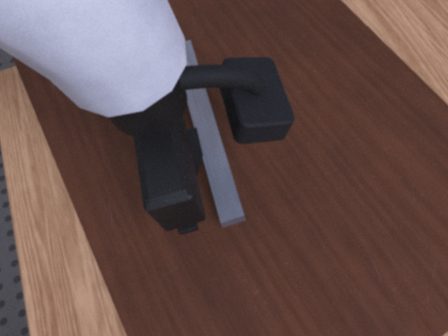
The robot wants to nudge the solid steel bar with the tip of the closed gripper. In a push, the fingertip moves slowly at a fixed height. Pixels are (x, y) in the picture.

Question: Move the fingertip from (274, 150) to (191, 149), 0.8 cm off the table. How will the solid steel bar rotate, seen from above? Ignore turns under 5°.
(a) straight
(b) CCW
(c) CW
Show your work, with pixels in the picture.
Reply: In the picture, it goes mostly left.
The center of mass is at (204, 123).
The push's line passes below the center of mass.
Pushing left, below the center of mass, turns it clockwise.
Answer: c
